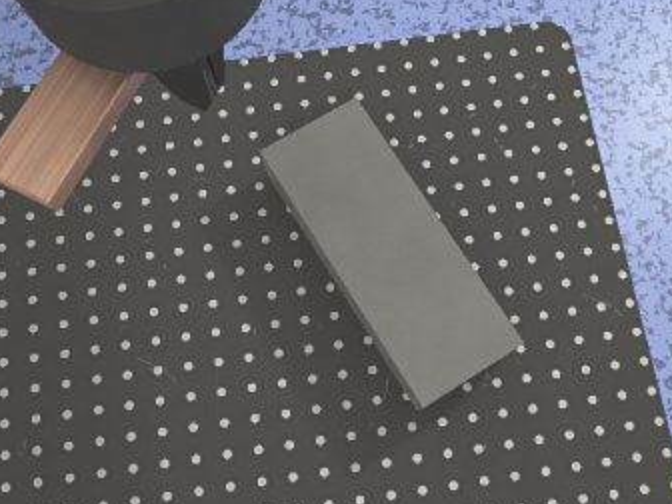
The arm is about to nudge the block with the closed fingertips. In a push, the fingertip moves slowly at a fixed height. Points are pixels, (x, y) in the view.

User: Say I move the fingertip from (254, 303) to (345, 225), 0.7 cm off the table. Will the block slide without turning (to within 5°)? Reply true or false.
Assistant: false
